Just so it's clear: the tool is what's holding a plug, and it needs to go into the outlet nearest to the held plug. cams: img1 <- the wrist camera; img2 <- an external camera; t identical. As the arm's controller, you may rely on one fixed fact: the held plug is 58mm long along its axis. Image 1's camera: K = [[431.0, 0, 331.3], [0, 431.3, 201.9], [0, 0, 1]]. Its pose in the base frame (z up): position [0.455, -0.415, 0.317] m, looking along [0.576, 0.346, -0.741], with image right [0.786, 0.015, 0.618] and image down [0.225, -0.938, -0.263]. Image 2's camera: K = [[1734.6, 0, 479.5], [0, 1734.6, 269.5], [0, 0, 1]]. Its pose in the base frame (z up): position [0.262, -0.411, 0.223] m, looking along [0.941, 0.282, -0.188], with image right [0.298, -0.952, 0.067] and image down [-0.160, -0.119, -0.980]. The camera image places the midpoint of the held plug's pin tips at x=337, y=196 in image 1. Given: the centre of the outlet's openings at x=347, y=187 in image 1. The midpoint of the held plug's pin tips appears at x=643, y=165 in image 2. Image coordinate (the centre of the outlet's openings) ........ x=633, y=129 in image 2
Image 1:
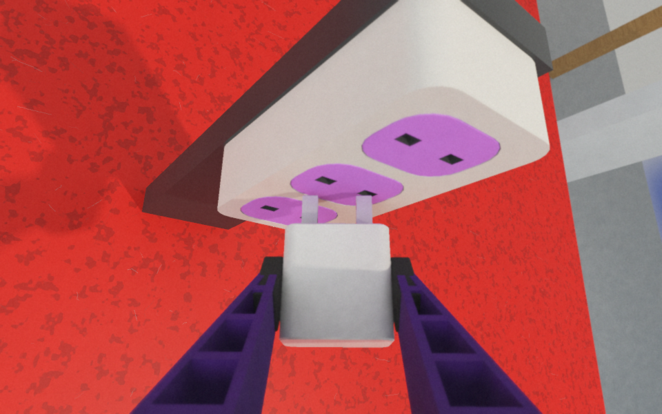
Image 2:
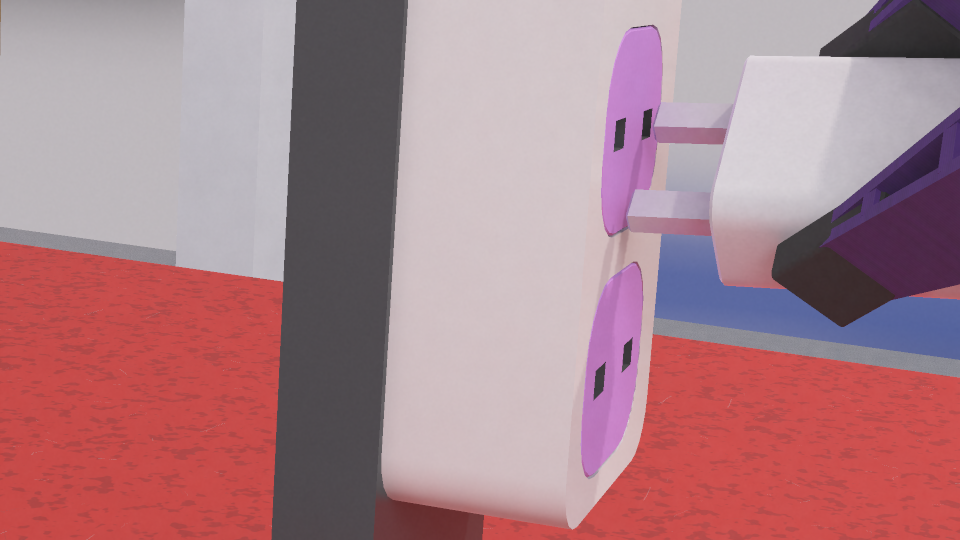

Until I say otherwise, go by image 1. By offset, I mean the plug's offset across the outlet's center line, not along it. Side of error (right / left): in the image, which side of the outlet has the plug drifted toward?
Left

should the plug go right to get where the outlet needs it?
yes

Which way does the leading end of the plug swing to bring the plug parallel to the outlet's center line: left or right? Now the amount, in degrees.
Right, 0.5 degrees

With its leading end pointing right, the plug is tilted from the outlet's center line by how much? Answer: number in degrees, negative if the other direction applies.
-0.5

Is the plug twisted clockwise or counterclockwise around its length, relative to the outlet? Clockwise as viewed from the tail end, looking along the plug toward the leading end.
Counterclockwise

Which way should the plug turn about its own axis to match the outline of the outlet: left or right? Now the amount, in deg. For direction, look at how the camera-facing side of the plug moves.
Right, 38.8 degrees

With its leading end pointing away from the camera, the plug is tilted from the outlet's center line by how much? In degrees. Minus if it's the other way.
5.0

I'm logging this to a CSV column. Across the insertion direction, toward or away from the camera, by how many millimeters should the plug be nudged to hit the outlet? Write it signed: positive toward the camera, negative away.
4.4
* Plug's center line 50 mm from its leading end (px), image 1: x=336, y=319
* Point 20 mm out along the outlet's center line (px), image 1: x=347, y=234
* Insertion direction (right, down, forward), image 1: [0.02, -0.94, 0.35]
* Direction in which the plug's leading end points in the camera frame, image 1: [0.01, -0.90, 0.43]
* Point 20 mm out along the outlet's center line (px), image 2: x=747, y=140
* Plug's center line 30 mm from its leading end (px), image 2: x=816, y=171
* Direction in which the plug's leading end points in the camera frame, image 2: [-0.94, -0.05, 0.34]
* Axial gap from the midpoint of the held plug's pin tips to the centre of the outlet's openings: 2.4 mm
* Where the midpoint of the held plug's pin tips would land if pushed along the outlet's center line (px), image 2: x=630, y=164
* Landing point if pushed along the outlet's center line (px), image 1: x=337, y=191
